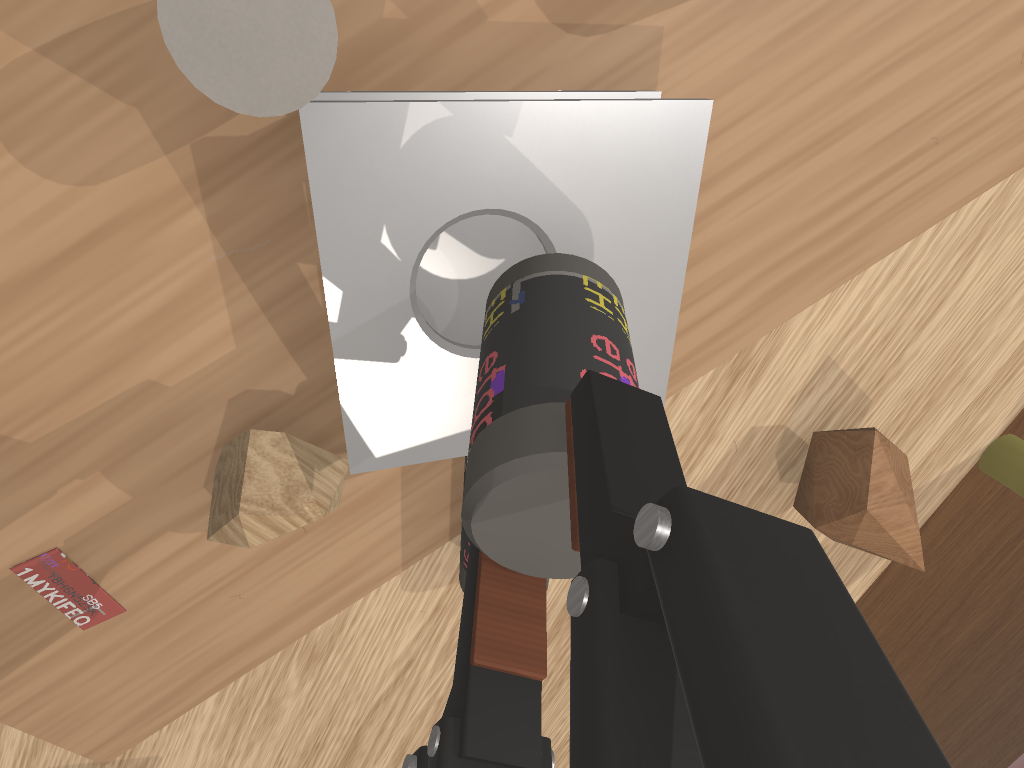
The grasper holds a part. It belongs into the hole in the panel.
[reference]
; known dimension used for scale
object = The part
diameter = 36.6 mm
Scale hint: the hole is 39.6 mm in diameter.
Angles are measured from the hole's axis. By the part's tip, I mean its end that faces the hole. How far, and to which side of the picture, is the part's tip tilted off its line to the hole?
18.4° to the right
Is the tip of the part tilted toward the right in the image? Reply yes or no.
yes
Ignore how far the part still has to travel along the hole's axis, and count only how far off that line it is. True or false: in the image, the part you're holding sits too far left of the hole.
False
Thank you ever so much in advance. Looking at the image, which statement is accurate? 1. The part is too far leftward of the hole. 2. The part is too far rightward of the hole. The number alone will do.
2
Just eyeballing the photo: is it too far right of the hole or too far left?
It's too far right.
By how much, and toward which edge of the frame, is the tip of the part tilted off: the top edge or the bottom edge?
11.1° toward the top edge
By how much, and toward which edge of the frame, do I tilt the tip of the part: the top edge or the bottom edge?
11.1° toward the bottom edge
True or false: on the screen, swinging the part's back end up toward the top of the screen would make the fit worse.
False
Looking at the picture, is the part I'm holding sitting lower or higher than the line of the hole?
lower
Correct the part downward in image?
No
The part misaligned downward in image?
Yes
